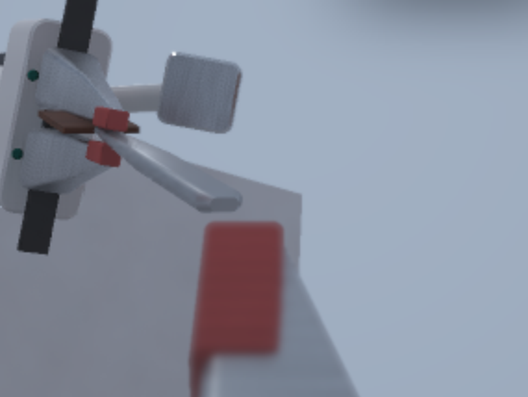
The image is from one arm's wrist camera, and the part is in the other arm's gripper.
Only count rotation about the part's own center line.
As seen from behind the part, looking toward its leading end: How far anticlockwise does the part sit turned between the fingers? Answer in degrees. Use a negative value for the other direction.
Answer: -10

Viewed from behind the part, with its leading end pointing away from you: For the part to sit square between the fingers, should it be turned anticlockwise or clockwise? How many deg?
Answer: 10° anticlockwise

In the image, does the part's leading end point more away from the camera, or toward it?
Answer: toward

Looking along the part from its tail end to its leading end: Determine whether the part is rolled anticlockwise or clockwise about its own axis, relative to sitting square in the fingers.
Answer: clockwise
